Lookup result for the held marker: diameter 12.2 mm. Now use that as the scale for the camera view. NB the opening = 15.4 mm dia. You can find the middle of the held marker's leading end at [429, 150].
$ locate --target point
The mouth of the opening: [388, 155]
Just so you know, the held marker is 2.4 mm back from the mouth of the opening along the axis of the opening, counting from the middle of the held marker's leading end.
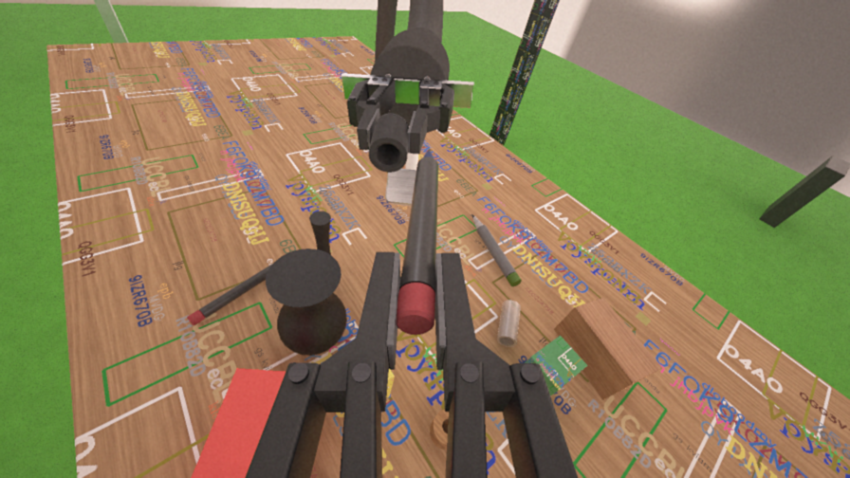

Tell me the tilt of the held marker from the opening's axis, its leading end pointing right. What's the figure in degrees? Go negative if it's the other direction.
3
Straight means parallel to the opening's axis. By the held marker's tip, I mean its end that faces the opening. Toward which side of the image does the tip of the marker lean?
Right
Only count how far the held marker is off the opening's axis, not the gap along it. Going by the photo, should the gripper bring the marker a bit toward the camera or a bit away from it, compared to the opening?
A bit away from the camera, 7.9 mm.
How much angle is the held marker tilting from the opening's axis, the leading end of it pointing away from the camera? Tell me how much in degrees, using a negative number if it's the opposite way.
5
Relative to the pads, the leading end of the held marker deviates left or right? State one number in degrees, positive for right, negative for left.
3
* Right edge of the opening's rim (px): [400, 156]
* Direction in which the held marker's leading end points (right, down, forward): [0.04, -0.63, 0.78]
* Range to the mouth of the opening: 20.7 cm
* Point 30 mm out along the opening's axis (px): [383, 183]
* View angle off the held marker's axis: 24°
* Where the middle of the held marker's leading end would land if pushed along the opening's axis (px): [429, 148]
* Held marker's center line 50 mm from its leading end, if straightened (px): [430, 199]
